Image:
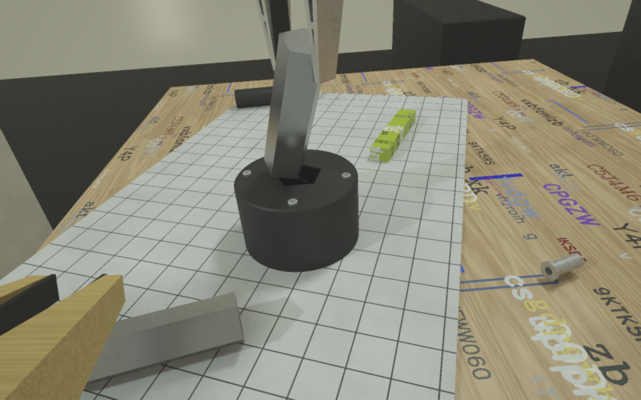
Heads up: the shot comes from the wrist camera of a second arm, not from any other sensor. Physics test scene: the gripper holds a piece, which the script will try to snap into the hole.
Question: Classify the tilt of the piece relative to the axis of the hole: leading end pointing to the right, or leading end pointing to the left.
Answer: left
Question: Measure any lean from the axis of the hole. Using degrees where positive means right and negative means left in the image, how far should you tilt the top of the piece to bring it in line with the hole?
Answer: -12°
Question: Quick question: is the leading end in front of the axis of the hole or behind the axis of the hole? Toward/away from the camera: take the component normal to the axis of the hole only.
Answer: behind
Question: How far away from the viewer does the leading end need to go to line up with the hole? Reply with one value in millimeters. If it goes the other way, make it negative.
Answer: -5
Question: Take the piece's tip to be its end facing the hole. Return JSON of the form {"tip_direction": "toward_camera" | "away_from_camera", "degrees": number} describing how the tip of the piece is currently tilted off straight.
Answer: {"tip_direction": "away_from_camera", "degrees": 18}
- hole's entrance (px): (298, 174)
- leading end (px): (284, 165)
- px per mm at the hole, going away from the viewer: 0.7
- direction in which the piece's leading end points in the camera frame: [-0.19, 0.64, 0.74]
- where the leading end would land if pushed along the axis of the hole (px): (285, 172)
